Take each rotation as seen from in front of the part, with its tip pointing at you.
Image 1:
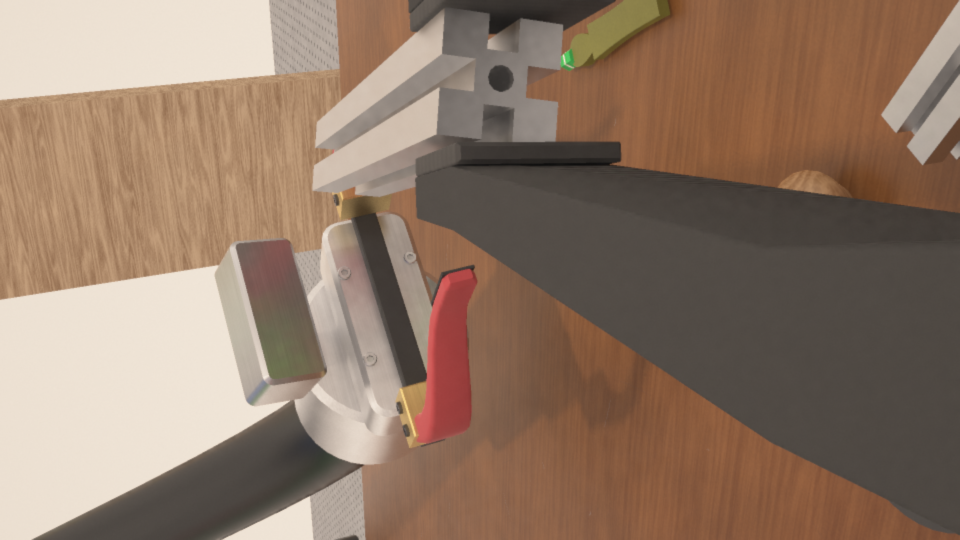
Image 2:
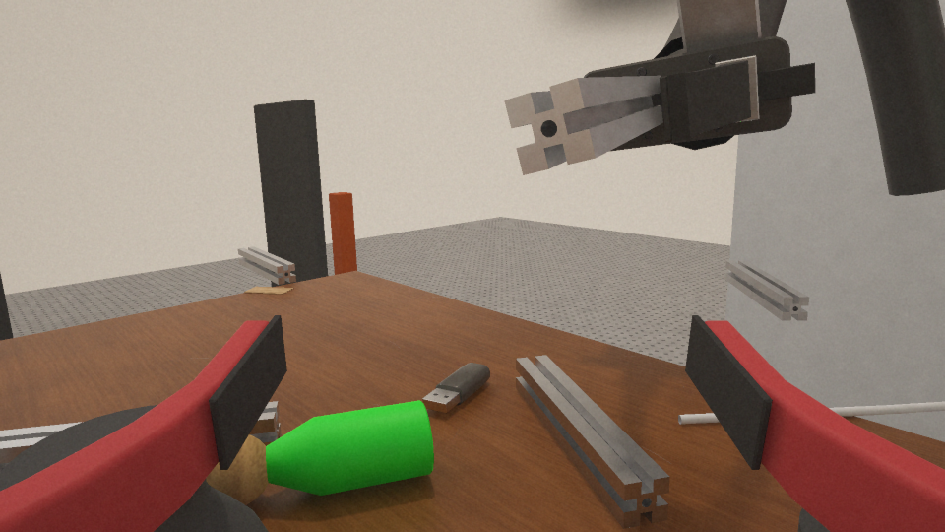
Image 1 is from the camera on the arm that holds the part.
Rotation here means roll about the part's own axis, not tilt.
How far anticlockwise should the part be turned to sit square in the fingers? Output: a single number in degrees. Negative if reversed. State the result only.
-6.2
